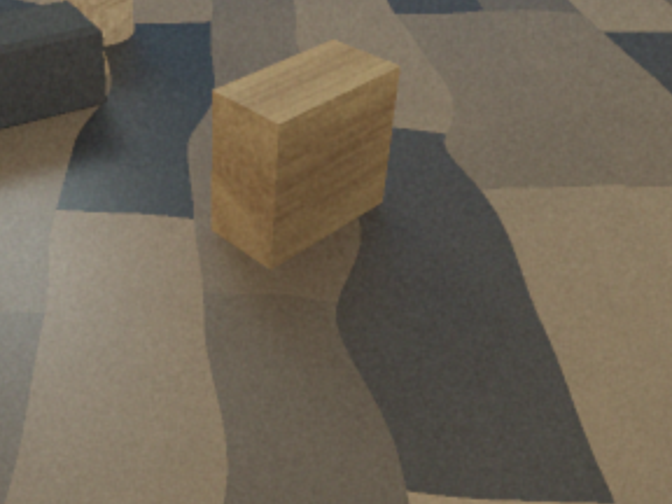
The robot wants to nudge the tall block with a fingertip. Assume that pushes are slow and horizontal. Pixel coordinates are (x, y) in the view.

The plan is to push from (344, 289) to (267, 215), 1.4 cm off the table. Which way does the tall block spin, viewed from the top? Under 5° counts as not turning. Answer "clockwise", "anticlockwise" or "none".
clockwise
